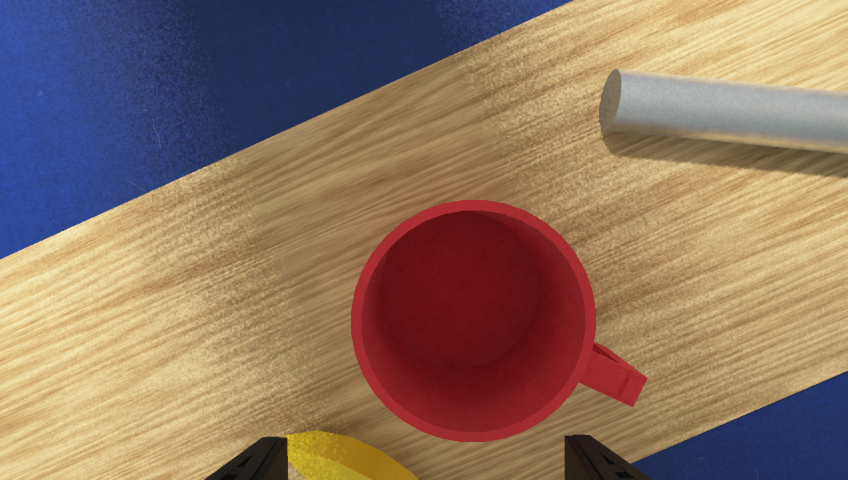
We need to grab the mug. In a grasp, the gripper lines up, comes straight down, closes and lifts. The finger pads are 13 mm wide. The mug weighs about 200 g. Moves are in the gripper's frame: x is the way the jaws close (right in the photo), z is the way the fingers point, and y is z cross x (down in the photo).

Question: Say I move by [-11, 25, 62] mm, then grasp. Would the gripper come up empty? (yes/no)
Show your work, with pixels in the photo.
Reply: Open fingertips: [303, 446] and [492, 445]
Their height above the table: 48 mm
Way in: clear.
Between the pads: nothing. They close 8 mm to the side of it.
Answer: yes

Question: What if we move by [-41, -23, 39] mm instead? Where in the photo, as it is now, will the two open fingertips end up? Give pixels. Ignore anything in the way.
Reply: [197, 340] and [414, 338]

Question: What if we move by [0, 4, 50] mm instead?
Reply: [324, 405] and [526, 404]

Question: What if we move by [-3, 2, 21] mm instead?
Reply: [296, 433] and [534, 431]

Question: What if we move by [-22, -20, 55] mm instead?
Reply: [267, 336] and [466, 335]

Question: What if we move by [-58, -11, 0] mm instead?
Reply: [69, 421] and [346, 419]

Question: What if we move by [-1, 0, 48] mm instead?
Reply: [321, 396] and [526, 394]
